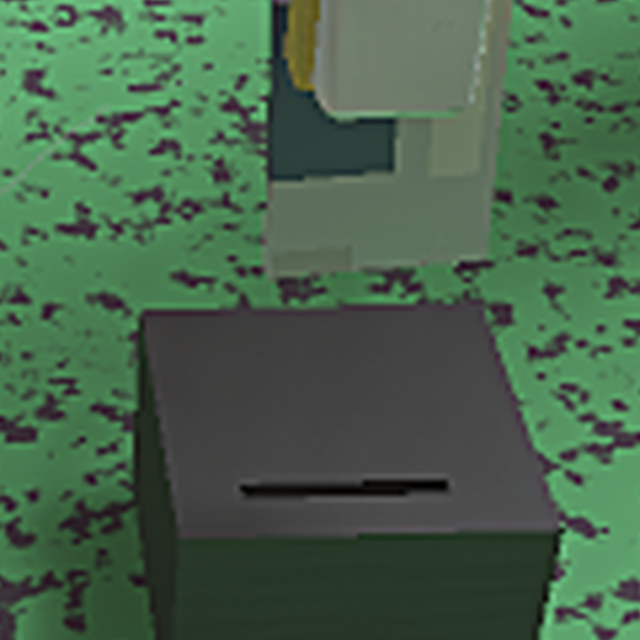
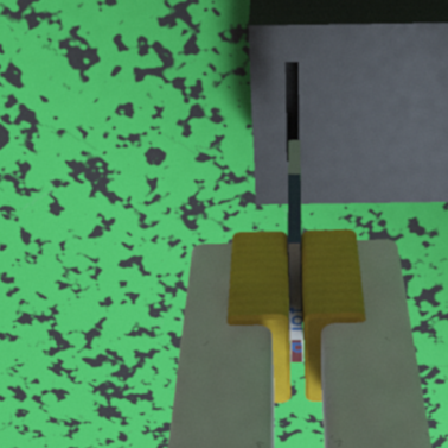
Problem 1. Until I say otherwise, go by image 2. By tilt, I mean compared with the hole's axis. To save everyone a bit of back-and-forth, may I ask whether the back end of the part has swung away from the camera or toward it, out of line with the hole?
Toward
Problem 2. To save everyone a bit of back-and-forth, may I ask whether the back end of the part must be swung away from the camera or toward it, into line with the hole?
Away
